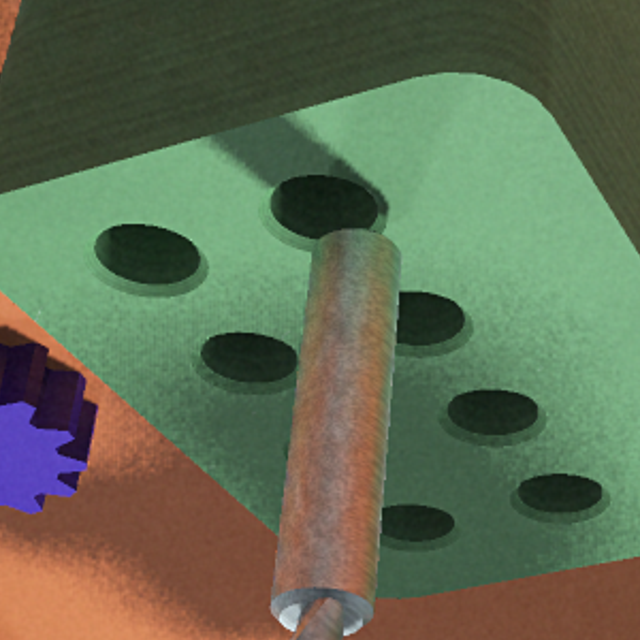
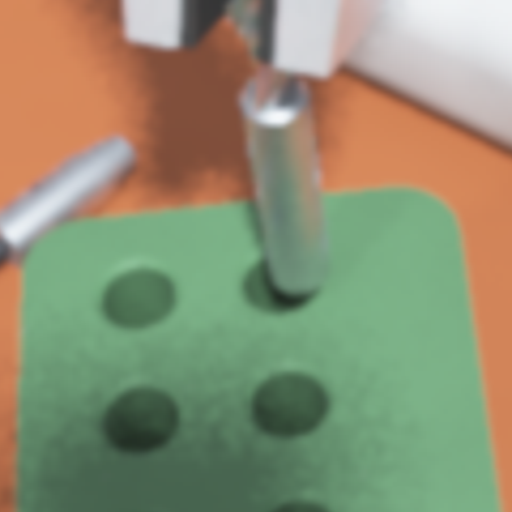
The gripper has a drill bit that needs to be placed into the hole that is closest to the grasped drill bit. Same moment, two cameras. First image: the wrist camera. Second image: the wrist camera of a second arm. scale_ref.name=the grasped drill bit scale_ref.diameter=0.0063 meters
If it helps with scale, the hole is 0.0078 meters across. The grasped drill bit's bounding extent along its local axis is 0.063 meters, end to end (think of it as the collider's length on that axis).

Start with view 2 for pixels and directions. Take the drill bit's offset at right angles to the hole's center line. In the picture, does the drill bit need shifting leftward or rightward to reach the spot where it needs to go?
It needs shifting leftward.
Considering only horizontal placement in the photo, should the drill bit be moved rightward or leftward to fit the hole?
It should be moved leftward.
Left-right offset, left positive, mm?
-2 mm
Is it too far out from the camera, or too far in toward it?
Too far in toward the camera, 2 mm.
